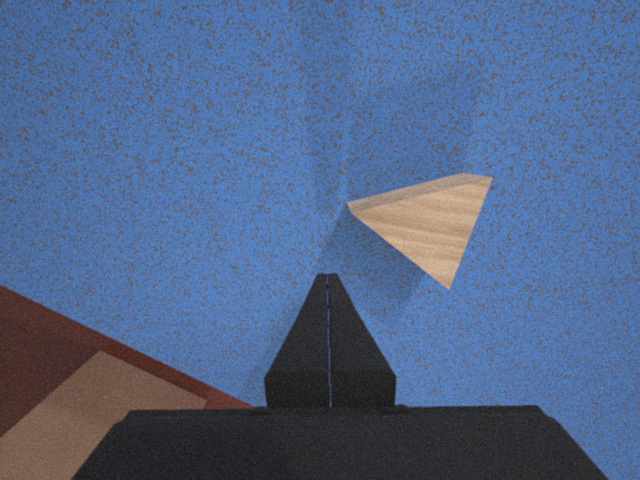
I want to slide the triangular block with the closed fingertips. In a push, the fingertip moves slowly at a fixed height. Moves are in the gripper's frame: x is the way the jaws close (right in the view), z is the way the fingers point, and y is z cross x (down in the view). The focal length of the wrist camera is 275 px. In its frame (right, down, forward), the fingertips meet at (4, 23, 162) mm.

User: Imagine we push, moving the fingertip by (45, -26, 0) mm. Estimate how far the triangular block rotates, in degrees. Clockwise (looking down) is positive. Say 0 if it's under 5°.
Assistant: 0

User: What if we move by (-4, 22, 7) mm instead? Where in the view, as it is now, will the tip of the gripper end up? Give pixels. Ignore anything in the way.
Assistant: (322, 305)

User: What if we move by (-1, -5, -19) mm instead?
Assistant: (324, 284)
